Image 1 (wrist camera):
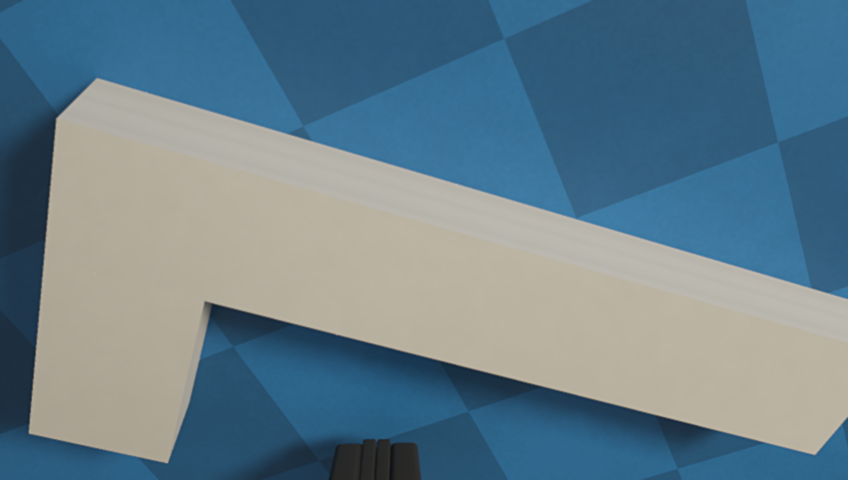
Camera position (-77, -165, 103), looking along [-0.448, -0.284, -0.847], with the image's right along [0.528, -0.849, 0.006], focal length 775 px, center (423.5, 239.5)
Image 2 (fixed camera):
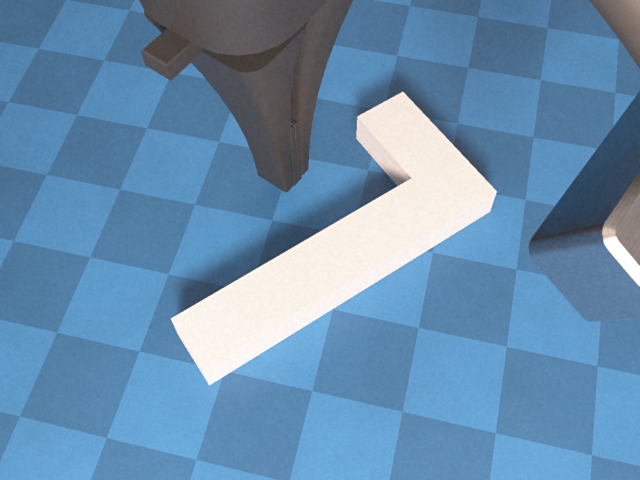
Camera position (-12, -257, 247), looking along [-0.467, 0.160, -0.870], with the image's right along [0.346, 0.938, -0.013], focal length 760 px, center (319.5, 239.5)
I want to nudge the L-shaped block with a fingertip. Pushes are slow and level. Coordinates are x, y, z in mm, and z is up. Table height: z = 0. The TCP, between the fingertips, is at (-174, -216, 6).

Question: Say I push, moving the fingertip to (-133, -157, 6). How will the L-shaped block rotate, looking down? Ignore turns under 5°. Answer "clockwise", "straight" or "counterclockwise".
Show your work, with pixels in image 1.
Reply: The push goes from (378, 465) to (153, 127).
In image 1, it goes mostly up.
The center of mass is at (404, 296).
The push's line passes left of the center of mass.
Pushing up, left of the center of mass, turns it clockwise.
Answer: clockwise
